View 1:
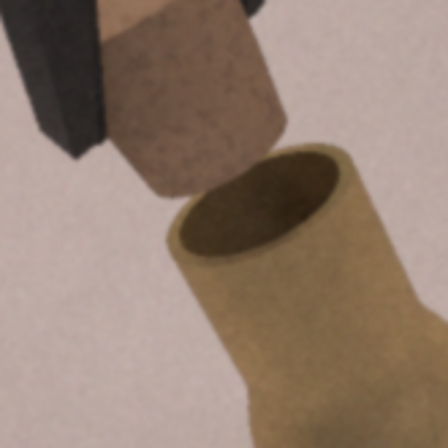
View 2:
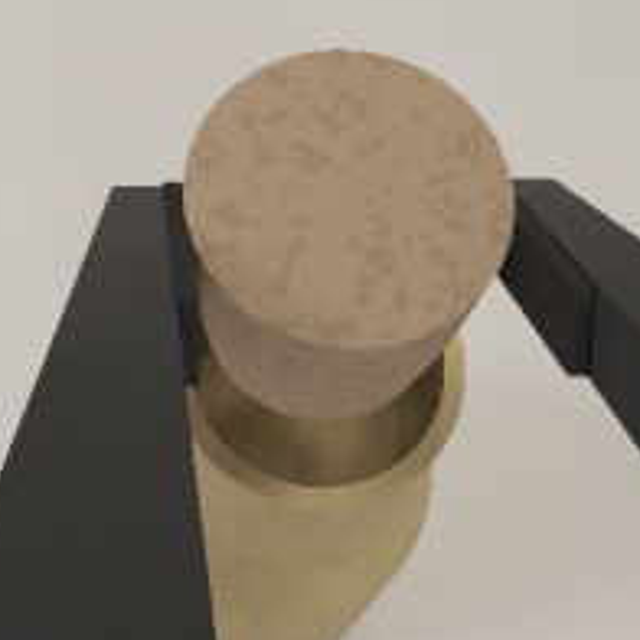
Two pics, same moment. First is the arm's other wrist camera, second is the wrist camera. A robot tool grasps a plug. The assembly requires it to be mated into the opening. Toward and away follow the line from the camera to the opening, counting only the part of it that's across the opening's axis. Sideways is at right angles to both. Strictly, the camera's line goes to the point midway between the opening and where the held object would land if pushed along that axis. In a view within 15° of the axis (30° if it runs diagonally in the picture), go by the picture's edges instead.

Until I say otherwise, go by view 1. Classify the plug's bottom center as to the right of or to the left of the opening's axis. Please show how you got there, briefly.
Bottom at [217, 151], opening at [257, 201]
Gap along the axis ≈ 9.6 mm
Pushed straight in, it lands at [245, 203]
Its miss has a component of 11.5 px to the left
Scale that way ≈ 6.74 px/mm
Offset = 11.5 / 6.74 = 1.7 mm
=> left
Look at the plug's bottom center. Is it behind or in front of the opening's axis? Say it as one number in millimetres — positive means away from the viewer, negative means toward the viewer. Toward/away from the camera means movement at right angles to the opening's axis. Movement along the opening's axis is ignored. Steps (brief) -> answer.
View 1: bottom at [217, 151], opening at [257, 201]
View 2: bottom at [319, 308], opening at [316, 359]
Let g be the gap along the axis, d the offset away from view 1's camera, and s the offset to the right in view 1
s ≈ -1.7 mm
In view 1 it looks 9.1 mm out along the axis: 0.9 g + 0.44 d = 9.1
In view 2 it looks 4.7 mm out along the axis: 0.34 g + 0.93 d - 0.1 s = 4.7
Solving: g = 9.4 mm, d = 1.4 mm
=> +1.4
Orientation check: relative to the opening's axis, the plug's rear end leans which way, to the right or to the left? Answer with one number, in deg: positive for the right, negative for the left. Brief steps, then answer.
Bottom at [217, 151]
20 mm back along its center line: [150, 36]
If it were straight, that would be at [155, 33]
The difference has a component of 5.7 px to the left
At about 7.22 px/mm, that's 5.7 / 7.22 = 0.8 mm
Its rear end leans asin(0.8 / 20) = 2° that way, so its bottom points to the right
=> -2
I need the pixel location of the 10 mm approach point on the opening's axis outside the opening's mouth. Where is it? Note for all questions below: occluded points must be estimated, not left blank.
[228, 146]
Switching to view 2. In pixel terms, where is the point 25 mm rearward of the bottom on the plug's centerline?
[347, 196]
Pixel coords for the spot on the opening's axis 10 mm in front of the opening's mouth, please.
[329, 326]
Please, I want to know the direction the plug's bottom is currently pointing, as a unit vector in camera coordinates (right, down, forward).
[0.00, 0.46, 0.89]
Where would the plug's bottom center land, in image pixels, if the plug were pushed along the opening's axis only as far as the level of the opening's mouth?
[307, 341]
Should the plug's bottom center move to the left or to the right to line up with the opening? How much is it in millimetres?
right, 1.5 mm
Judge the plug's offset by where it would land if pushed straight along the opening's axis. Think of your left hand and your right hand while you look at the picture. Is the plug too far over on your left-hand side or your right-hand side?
It's too far over on the left-hand side.
